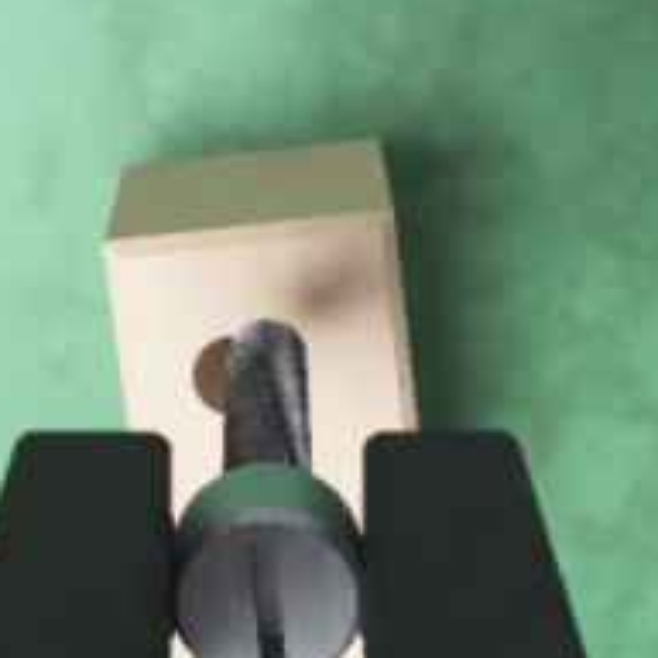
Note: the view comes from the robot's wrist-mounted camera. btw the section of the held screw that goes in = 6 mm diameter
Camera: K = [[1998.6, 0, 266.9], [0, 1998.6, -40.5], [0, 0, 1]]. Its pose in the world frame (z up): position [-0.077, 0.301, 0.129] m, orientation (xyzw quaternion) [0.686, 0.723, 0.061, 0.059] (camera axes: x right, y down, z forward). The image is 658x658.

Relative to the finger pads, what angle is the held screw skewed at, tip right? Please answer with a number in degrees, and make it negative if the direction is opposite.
0
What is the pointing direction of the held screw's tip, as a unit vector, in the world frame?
[-0.05, 0.00, -1.00]
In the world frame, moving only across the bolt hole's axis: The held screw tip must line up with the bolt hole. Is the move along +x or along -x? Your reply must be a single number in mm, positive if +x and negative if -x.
+5
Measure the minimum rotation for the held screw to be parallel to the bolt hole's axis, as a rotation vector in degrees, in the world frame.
[0, -3, 0]
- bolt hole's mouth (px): (234, 376)
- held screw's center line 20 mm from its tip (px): (267, 482)
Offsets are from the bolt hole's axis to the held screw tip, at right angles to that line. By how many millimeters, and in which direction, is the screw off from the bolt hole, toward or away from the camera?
5 mm toward the camera
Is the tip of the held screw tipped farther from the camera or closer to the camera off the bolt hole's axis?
closer
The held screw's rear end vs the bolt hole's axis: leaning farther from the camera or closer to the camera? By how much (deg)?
3 deg farther
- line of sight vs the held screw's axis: 24 deg
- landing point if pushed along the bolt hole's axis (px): (267, 318)
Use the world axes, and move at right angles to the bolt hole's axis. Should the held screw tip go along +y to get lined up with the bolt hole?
no
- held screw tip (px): (267, 355)
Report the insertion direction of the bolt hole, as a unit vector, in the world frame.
[0.00, 0.00, -1.00]
